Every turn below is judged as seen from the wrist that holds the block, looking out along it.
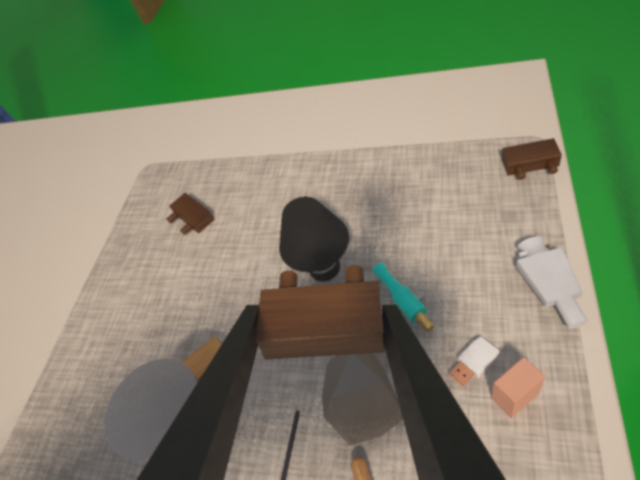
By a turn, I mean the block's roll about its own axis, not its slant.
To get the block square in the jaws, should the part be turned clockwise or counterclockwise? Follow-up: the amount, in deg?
clockwise, 8°
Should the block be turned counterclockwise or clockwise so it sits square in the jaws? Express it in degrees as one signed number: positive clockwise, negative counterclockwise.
8
